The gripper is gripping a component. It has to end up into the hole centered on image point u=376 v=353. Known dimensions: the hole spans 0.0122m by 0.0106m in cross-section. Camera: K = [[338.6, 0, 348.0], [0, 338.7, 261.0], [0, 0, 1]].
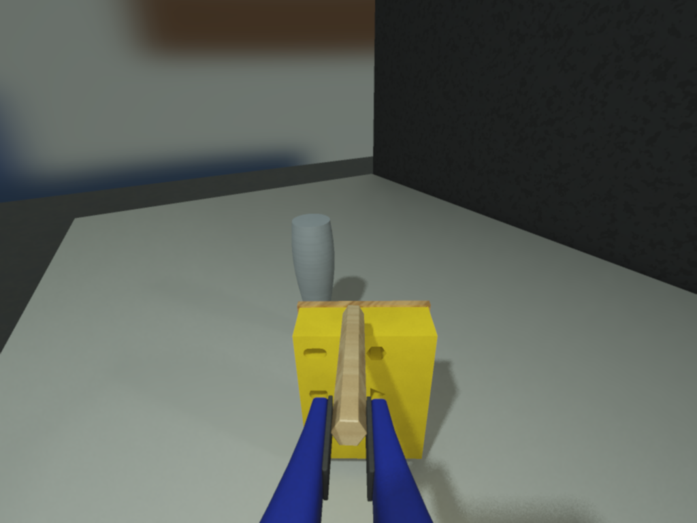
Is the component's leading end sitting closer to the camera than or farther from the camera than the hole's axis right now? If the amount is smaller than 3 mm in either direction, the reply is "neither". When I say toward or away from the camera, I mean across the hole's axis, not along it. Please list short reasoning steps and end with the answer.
Tip at (353, 313), hole at (376, 353)
Gap along the axis ≈ 1.8 mm
Pushed straight in, it lands at (353, 311)
Its miss has a component of 42.6 px closer to the camera
Scale that way ≈ 1.38 px/mm
Offset = 42.6 / 1.38 = 30.9 mm
=> closer
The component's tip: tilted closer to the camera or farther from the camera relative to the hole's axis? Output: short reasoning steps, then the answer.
If it were straight, the component would be seen about 36° from end-on
It's seen about 27° from end-on
Its tail end leans 36 - 27 = 9° closer to the camera, so its tip points farther from the camera
=> farther
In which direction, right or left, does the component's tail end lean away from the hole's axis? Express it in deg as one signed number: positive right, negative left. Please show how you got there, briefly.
Tip at (353, 313)
50 mm back along its center line: (351, 370)
If it were straight, that would be at (352, 385)
The difference has a component of 0.6 px left
At about 2.43 px/mm, that's 0.6 / 2.43 = 0.2 mm
Its tail end leans asin(0.2 / 50) = 0° that way
=> 0
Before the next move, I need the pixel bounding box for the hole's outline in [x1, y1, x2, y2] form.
[366, 346, 386, 360]
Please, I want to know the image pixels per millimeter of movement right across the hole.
1.7
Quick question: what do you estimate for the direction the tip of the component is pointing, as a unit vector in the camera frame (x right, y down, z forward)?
[0.03, -0.32, 0.95]
